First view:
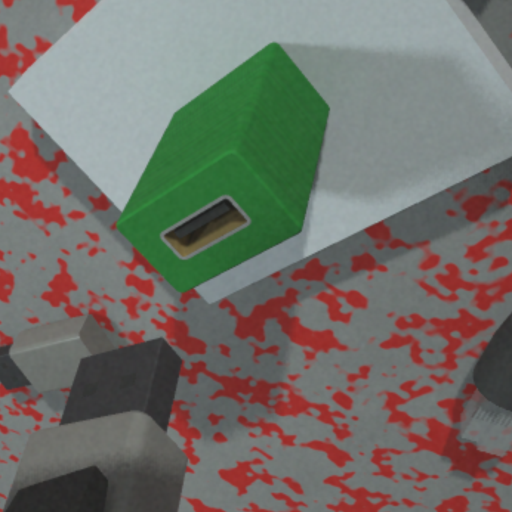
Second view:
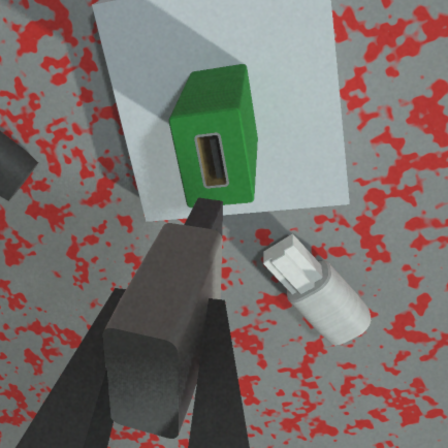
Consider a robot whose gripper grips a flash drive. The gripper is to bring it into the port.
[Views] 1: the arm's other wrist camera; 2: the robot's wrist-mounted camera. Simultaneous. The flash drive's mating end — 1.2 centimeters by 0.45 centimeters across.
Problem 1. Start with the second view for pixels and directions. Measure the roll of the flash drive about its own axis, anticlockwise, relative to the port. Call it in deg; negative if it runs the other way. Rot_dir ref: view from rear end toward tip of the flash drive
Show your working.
Across its tip, its midline runs from (197, 226) to (222, 230)
Matched to the port, that would run from (197, 228) to (222, 228)
So it's rolled about 11° clockwise
Final answer: -11

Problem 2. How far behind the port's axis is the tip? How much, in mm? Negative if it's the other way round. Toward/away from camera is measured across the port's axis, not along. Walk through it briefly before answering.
The second view: tip at (210, 228), port at (211, 161)
The first view: tip at (130, 358), port at (204, 228)
Let g be the gap along the axis, d the offset away from the second view's camera, and s the offset to the right in the second view
s ≈ 2.3 mm
In the second view it looks 11.6 mm out along the axis: 0.44 g + 0.9 d - 0.02 s = 11.6
In the first view it looks 17.2 mm out along the axis: 0.61 g - 0.47 d - 0.64 s = 17.2
Solving: g = 29.5 mm, d = -1.5 mm
Final answer: -1.5

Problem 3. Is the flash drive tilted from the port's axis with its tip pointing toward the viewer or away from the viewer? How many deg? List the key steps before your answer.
If it were straight, the flash drive would be seen about 33° from end-on
It's seen about 35° from end-on
Its rear end leans 35 - 33 = 2° away from the viewer, so its tip points toward the viewer
Final answer: 2 degrees toward

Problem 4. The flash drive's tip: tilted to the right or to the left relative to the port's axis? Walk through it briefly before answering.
Tip at (210, 228)
30 mm back along its center line: (156, 350)
If it were straight, that would be at (185, 355)
The difference has a component of 29.8 px to the left
At about 7.92 px/mm, that's 29.8 / 7.92 = 3.8 mm
Its rear end leans asin(3.8 / 30) = 7° that way, so its tip points to the right
Final answer: right
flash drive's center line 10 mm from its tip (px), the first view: (111, 428)
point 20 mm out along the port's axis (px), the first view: (169, 318)
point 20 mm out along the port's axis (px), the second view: (201, 205)
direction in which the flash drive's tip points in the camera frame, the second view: [0.33, -0.40, 0.86]
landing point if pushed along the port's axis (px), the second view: (223, 157)
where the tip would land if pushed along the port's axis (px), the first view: (189, 217)
